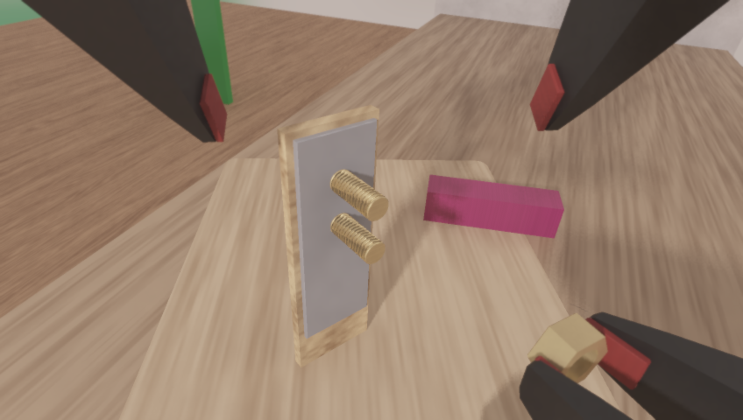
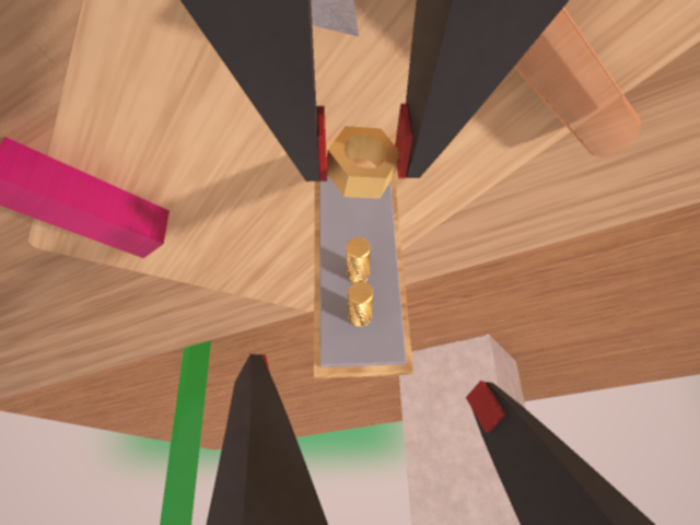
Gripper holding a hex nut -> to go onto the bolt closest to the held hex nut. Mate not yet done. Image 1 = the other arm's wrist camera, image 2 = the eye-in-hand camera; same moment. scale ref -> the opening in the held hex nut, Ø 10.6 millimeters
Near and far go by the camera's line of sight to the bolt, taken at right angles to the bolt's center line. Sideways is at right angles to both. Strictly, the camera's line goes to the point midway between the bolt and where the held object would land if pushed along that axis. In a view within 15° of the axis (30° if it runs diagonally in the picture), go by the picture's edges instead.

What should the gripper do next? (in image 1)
Swing the hex nut's tail end 7° toward the top of the picture and 7° further from the camera, pivoting on its leading end. Shift the hex nut 1 mm nearer to the camera. Then guide it straight on.
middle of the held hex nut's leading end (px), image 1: (553, 340)
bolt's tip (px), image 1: (378, 209)
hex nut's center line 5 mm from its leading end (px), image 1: (569, 355)
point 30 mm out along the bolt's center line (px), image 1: (440, 256)
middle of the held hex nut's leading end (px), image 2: (359, 173)
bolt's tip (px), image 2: (360, 291)
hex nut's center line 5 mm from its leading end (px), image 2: (362, 160)
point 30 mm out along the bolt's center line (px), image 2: (360, 251)
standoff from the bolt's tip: 70 mm
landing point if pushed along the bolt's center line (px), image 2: (358, 291)
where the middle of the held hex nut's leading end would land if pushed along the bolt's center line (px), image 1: (379, 209)

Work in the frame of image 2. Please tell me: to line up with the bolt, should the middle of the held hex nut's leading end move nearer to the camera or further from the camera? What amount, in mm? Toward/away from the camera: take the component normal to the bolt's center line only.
0 mm
